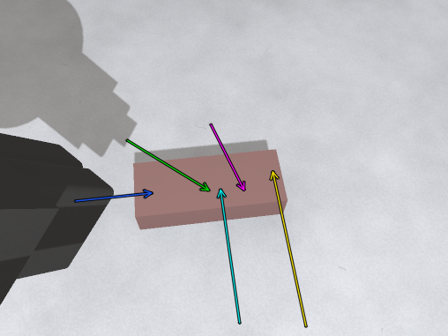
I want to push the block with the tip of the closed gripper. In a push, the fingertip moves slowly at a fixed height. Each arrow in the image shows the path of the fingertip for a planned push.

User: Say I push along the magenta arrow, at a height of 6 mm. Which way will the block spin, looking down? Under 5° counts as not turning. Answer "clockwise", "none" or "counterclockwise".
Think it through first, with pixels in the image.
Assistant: The push goes from (210, 124) to (243, 189).
In the image, it goes mostly down.
The center of mass is at (209, 188).
The push's line passes right of the center of mass.
Pushing down, right of the center of mass, turns it clockwise.
Answer: clockwise
